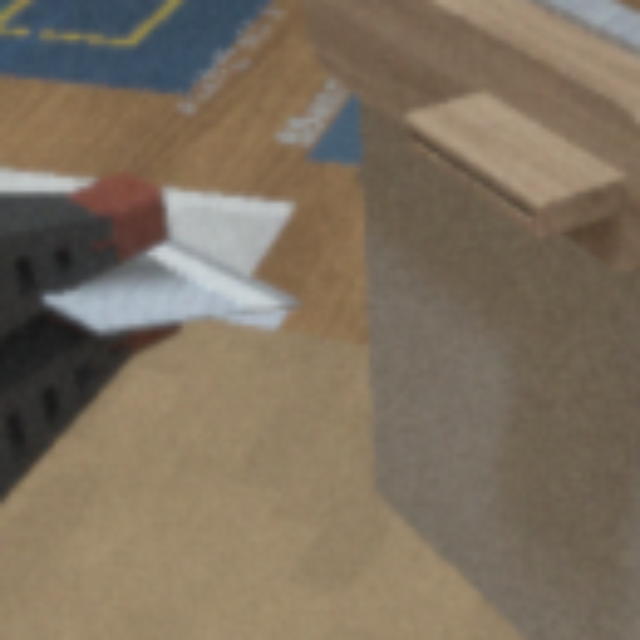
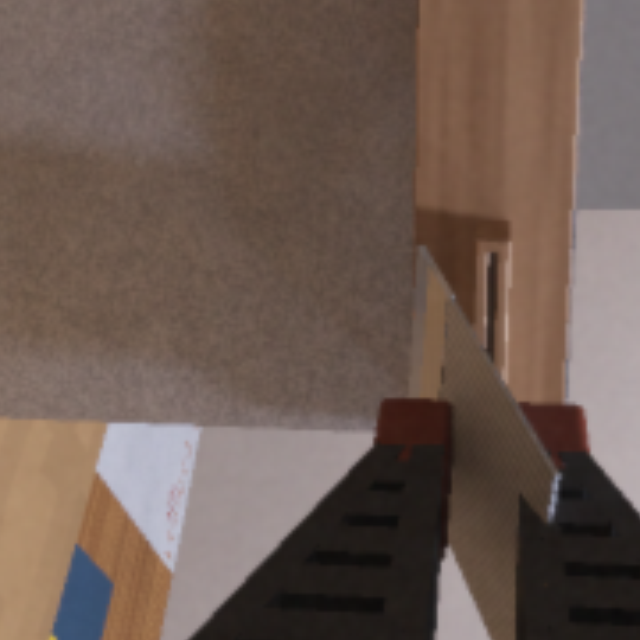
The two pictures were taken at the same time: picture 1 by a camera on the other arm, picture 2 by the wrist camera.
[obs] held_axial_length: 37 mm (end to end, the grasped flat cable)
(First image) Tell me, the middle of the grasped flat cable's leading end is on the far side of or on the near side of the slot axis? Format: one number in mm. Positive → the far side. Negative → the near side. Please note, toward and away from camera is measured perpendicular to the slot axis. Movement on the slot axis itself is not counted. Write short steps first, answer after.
The first image: leading end at [223, 265], slot at [468, 174]
The second image: leading end at [414, 353], slot at [489, 350]
Let g be the gap along the axis, d the offset away from the first image's camera, and s the offset downward in the first image
s ≈ 1.9 mm
In the first image it looks 36.2 mm out along the axis: 0.86 g + 0.51 d = 36.2
In the second image it looks 0.5 mm out along the axis: 0.32 g - 0.81 d + 0.49 s = 0.5
Solving: g = 33.8 mm, d = 13.9 mm
=> +13.9

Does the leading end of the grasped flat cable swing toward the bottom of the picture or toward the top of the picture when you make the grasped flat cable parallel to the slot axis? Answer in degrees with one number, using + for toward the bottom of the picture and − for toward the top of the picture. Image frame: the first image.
-8

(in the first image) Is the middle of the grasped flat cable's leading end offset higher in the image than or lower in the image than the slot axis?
Lower

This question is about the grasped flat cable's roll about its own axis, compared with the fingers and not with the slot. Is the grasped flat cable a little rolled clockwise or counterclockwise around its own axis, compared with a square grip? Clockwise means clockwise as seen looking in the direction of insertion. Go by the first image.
Clockwise

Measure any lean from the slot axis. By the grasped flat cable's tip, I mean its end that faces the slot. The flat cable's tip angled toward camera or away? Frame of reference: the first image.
away

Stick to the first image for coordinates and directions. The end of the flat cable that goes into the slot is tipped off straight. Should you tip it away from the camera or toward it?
toward

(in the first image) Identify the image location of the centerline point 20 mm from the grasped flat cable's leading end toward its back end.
[118, 274]

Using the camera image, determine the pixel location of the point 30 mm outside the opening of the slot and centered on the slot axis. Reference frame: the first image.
[281, 232]

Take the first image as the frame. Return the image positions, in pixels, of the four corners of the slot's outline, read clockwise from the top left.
[411, 131], [531, 212], [531, 220], [411, 139]

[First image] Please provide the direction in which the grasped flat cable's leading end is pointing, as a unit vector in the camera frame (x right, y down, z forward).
[0.55, -0.16, 0.82]

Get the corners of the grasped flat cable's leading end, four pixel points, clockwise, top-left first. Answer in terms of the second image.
[417, 249], [424, 249], [411, 445], [405, 446]

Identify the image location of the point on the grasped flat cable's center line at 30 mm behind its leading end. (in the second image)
[510, 543]

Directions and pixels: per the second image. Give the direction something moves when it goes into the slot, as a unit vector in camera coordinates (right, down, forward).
[0.06, -0.23, 0.97]

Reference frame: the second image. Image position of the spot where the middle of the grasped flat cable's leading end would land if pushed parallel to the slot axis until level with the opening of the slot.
[431, 279]

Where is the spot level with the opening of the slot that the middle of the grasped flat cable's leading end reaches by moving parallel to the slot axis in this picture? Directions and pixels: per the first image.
[427, 201]
